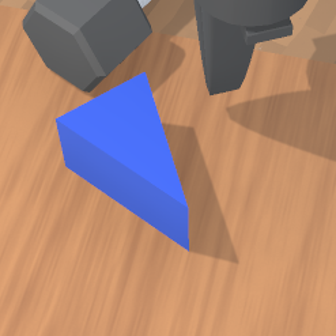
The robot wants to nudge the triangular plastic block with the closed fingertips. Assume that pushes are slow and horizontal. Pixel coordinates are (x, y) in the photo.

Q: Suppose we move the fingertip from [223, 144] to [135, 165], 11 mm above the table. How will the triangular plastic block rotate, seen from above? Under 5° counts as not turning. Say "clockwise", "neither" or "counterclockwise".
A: neither

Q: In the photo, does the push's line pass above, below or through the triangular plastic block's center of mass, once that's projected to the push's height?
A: Through it

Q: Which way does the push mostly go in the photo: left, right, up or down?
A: left
